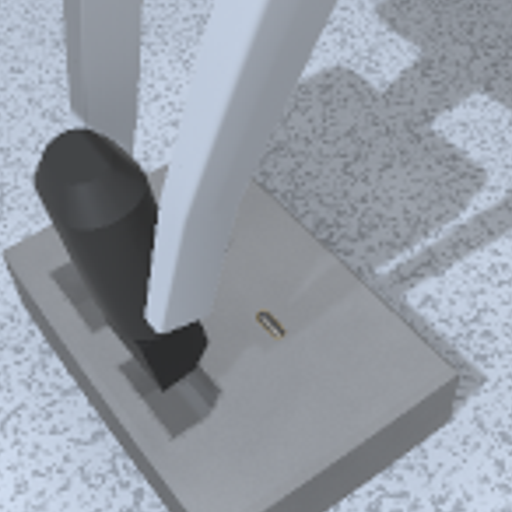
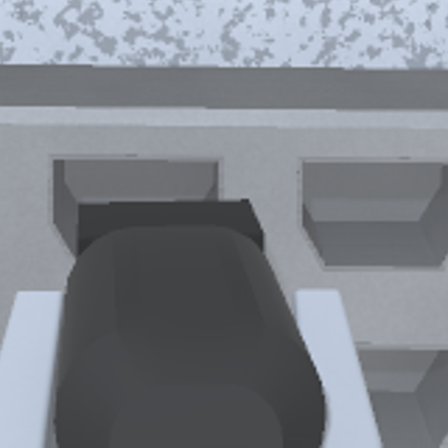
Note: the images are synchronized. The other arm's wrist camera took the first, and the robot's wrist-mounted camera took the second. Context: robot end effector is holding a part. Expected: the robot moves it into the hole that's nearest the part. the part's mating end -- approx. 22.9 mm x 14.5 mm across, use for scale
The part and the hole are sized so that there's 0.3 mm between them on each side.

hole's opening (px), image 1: [173, 384]
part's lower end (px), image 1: [162, 340]
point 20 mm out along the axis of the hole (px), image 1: [160, 331]
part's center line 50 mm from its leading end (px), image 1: [87, 179]
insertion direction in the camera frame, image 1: [0.00, 0.63, 0.78]
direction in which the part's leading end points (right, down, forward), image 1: [0.13, 0.61, 0.78]
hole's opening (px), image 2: [135, 212]
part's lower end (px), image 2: [164, 255]
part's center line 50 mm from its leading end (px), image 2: [191, 417]
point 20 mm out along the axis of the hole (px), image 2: [129, 273]
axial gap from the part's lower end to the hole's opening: 10.6 mm
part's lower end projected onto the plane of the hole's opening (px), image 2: [165, 224]
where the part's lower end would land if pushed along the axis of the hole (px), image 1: [169, 367]
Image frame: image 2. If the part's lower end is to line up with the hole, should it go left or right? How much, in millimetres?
left, 4.3 mm
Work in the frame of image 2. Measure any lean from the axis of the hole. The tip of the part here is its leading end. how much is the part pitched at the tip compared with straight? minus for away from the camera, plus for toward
-7°
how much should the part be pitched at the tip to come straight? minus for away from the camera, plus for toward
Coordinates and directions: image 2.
+7°
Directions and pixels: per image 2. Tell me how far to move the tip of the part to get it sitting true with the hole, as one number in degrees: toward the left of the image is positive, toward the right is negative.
-3°
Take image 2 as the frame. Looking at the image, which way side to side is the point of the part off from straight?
Left
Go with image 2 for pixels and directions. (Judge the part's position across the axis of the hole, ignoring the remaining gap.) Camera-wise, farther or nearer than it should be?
Farther
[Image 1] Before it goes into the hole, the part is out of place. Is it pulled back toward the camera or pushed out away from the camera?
Pushed out
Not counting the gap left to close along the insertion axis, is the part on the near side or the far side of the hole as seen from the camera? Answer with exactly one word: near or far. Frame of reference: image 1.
far
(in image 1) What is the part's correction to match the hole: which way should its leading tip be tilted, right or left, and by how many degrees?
Left, 8 degrees
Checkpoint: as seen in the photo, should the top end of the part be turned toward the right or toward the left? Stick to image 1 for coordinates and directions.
right
